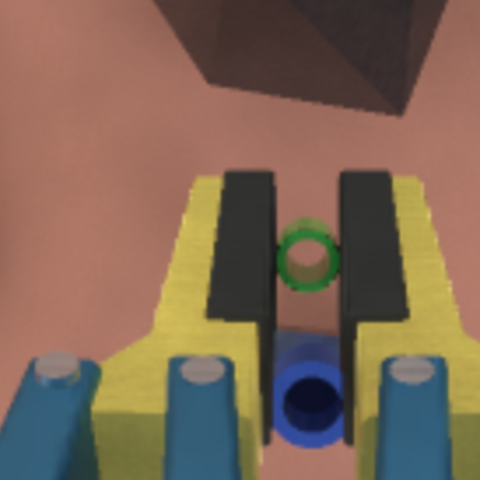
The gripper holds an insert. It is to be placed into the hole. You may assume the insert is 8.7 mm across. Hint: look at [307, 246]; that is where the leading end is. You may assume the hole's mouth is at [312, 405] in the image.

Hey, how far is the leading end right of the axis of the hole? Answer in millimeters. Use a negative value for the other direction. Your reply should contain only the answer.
-1
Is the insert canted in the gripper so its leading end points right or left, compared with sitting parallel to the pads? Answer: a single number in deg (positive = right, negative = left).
0
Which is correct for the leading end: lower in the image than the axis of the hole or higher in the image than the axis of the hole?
Higher
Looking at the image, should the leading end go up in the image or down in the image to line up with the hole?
Down
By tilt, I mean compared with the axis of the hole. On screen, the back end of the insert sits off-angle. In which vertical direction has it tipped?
Down
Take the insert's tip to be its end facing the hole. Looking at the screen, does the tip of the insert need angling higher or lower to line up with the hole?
Lower
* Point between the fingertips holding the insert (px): [307, 233]
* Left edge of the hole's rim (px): [282, 405]
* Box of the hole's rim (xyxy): [282, 376, 341, 433]
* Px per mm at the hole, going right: 6.5
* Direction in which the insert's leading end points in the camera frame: [-0.03, 0.13, 0.99]
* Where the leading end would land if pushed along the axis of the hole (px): [307, 244]
